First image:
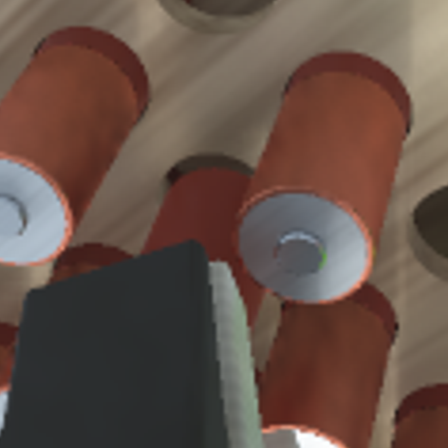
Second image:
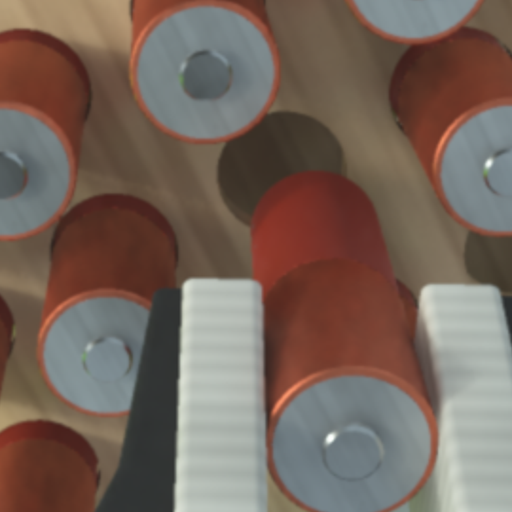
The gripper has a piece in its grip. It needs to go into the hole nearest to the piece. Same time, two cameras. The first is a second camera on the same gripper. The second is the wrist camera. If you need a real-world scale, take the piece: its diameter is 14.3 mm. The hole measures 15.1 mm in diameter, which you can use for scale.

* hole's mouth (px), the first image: [217, 206]
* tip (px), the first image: [223, 217]
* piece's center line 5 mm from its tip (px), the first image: [213, 243]
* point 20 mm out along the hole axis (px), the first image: [175, 305]
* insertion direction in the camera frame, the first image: [0.20, -0.55, 0.81]
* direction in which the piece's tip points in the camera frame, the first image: [0.19, -0.58, 0.79]
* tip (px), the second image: [314, 230]
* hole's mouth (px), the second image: [281, 173]
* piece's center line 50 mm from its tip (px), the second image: [351, 447]
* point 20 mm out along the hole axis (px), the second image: [296, 236]
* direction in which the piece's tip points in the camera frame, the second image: [0.01, -0.34, 0.94]
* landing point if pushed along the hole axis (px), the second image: [307, 205]
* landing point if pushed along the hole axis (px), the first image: [239, 180]

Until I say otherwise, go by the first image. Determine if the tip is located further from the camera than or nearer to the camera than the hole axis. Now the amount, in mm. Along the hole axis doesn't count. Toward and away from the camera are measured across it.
nearer, 4.8 mm

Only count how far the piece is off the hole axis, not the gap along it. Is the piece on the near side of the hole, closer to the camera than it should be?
Yes
